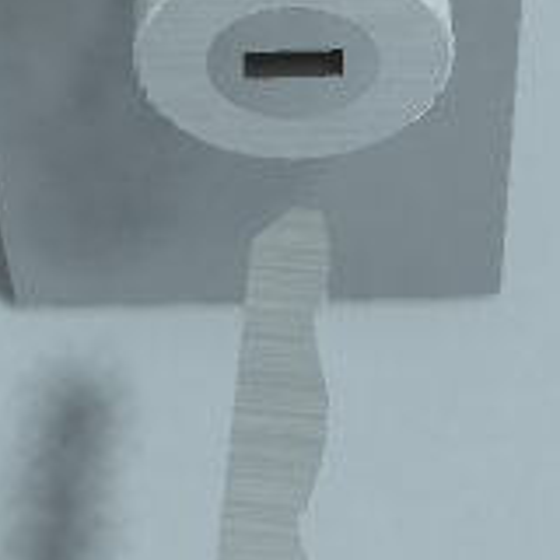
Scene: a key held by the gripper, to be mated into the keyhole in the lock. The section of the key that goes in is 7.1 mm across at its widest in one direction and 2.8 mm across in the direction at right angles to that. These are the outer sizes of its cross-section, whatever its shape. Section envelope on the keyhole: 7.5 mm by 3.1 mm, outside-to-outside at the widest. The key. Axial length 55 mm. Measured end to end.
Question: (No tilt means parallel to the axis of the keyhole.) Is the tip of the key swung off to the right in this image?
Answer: Yes.

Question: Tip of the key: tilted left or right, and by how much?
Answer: Right by 6°

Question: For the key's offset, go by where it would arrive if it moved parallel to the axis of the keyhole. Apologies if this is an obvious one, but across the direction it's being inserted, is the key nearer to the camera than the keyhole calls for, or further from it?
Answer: further
